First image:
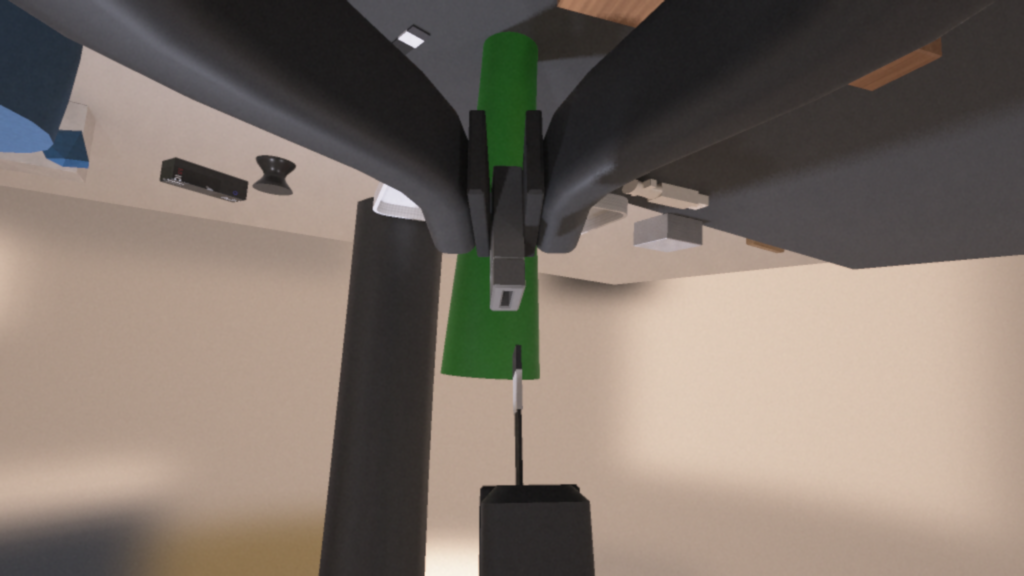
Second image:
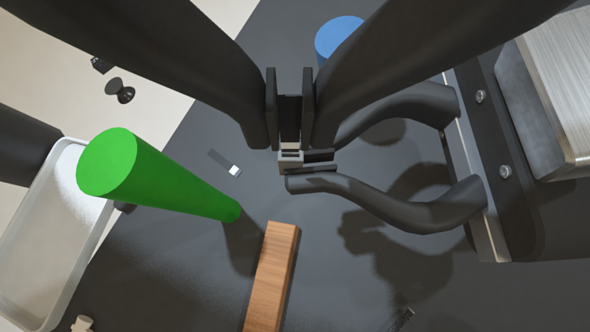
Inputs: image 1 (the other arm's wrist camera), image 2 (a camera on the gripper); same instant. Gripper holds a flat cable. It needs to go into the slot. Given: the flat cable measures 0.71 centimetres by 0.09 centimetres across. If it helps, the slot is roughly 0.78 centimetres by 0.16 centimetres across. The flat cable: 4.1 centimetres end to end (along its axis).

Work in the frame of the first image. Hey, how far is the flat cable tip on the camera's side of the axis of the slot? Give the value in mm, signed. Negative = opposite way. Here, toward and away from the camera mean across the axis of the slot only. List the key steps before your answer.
The first image: tip at (516, 350), slot at (506, 299)
The second image: tip at (290, 151), slot at (290, 155)
Let g be the gap along the axis, d the offset away from the first image's camera, and s the offset to the right in the first image
s ≈ 1.6 mm
In the first image it looks 8.4 mm out along the axis: 0.93 g + 0.36 d = 8.4
In the second image it looks -0.2 mm across the axis (right is positive): -1.0 d + 0.08 s = -0.2
Solving: g = 8.9 mm, d = 0.3 mm
Final answer: -0.3
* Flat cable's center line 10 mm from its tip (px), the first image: (517, 412)
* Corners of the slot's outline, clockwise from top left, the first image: (503, 291), (513, 291), (509, 307), (500, 307)
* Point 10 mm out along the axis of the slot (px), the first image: (507, 356)
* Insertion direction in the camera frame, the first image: [-0.01, -0.92, 0.38]
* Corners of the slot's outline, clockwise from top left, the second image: (281, 153), (299, 153), (299, 157), (281, 156)
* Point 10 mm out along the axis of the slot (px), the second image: (290, 146)
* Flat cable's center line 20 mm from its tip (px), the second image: (289, 130)
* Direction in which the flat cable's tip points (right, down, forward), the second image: [-0.01, 0.31, 0.95]
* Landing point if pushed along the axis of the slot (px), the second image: (290, 158)
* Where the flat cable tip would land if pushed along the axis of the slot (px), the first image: (515, 300)
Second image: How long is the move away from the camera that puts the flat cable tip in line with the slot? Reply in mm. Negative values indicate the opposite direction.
1.6
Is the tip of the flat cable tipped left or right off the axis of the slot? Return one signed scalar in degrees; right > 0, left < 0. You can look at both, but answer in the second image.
0
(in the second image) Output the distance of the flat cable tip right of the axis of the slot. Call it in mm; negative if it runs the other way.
-0.2
